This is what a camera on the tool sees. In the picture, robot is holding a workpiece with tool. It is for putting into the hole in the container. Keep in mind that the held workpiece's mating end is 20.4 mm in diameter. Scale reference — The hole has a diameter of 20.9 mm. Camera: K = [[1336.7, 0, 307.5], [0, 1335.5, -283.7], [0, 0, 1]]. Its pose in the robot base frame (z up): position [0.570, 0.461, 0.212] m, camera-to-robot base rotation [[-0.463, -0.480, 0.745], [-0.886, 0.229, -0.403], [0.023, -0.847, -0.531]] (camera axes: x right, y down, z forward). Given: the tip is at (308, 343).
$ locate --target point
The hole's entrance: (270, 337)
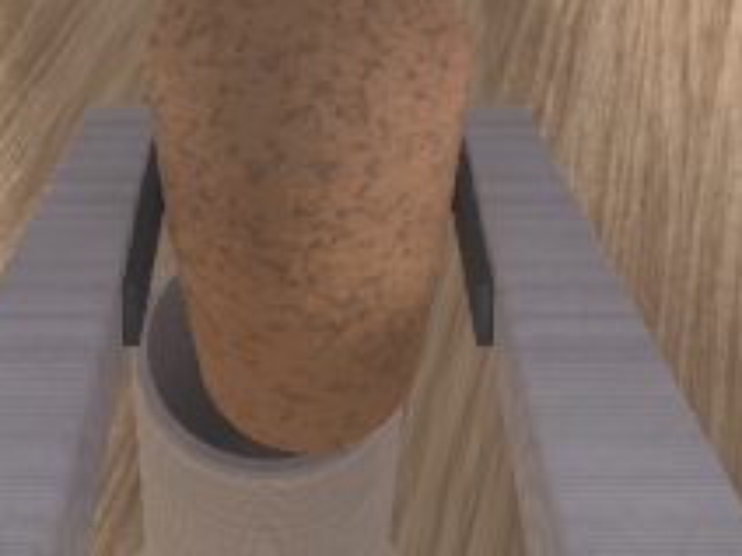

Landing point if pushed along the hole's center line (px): (306, 391)

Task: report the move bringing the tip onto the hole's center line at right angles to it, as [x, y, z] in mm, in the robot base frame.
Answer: [5.7, 0.5, 0.0]
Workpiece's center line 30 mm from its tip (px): (308, 81)
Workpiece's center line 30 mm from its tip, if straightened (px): (318, 79)
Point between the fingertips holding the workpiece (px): (307, 122)

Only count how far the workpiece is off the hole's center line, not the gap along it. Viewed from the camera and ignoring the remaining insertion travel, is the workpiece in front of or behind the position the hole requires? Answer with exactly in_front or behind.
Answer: in_front
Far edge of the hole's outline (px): (274, 232)
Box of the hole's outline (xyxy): [147, 232, 391, 459]

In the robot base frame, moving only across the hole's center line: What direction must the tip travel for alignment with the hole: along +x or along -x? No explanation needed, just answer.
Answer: +x
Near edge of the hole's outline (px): (265, 459)
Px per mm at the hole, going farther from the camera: 10.8

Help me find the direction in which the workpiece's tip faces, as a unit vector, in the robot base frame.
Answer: [0.00, -0.02, -1.00]
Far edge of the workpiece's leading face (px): (309, 248)
